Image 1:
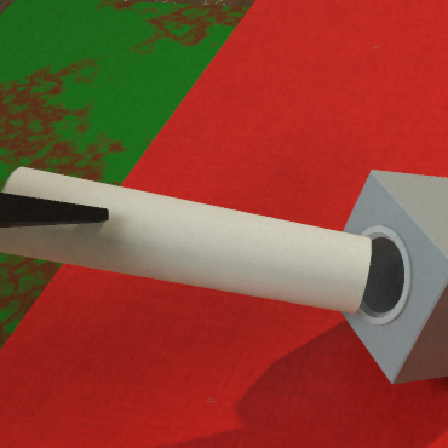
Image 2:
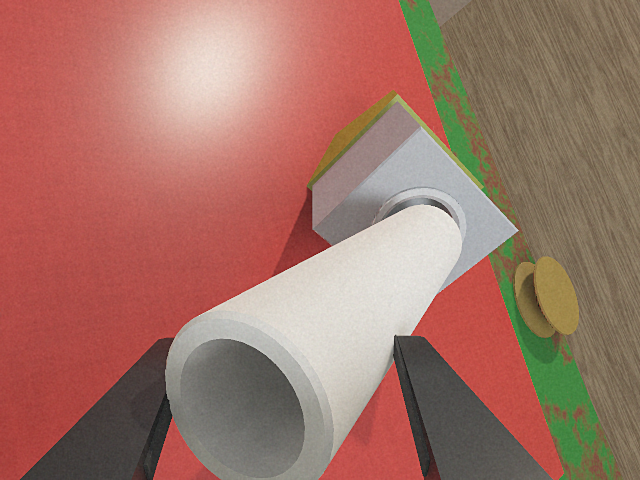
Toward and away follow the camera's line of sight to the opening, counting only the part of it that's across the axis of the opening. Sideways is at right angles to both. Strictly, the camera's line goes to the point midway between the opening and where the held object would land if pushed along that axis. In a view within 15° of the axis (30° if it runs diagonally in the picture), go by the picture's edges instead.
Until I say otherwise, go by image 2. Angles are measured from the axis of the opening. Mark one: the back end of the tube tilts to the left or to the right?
left
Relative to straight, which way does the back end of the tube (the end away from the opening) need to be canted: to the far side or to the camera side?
Far side
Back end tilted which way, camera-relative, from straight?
Toward the camera.
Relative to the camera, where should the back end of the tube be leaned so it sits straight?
Away from the camera
